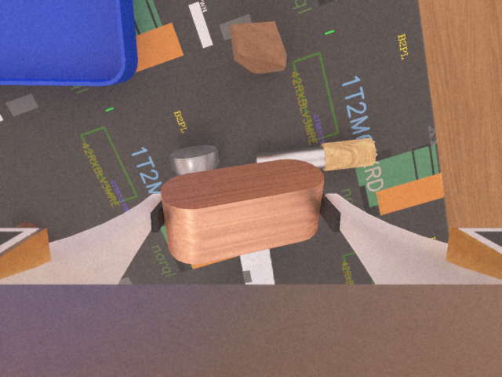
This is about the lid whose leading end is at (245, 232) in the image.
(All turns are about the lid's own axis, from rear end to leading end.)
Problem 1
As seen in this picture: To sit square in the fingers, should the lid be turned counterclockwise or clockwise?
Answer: Clockwise
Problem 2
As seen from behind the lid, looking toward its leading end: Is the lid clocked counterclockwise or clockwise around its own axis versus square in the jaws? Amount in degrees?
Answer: 18° counterclockwise
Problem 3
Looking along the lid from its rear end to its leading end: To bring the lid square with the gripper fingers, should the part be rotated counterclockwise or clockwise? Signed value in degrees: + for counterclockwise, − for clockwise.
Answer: -18
